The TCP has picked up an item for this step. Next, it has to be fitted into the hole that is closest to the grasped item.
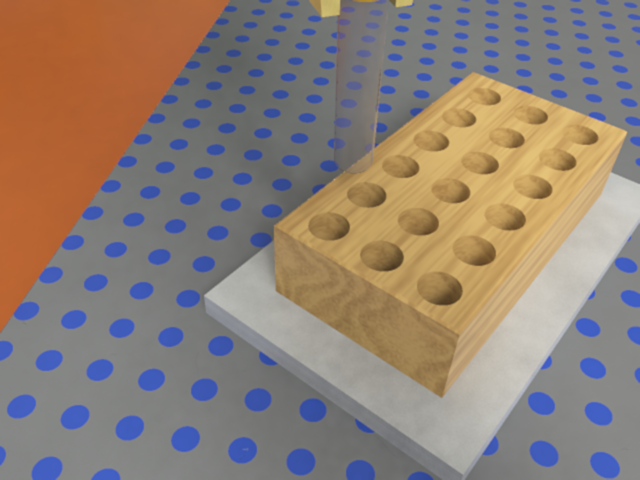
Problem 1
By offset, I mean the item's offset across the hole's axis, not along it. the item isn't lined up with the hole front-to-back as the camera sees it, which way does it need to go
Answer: forward, toward the camera

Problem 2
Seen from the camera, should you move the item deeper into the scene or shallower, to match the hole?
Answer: Shallower

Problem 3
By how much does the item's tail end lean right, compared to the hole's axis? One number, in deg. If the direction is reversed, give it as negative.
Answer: -0.4

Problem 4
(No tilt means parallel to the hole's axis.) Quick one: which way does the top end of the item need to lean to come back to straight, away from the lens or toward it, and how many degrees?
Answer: Away from the lens, 12.0°

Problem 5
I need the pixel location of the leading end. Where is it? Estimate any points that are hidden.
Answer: (353, 159)

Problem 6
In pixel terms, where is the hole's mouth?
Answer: (366, 194)

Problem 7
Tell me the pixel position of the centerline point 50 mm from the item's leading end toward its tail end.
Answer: (357, 91)

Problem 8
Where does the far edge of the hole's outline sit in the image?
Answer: (367, 182)

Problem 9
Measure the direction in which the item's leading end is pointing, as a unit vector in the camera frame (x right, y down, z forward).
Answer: [0.00, 0.56, 0.83]

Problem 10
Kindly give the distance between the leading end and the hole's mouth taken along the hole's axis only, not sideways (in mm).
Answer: 20.1 mm

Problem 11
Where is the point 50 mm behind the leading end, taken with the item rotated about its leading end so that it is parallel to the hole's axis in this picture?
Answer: (359, 78)

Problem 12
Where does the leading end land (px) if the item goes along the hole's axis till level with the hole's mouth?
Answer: (351, 188)

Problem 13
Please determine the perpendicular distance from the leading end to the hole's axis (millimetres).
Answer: 10.3 mm
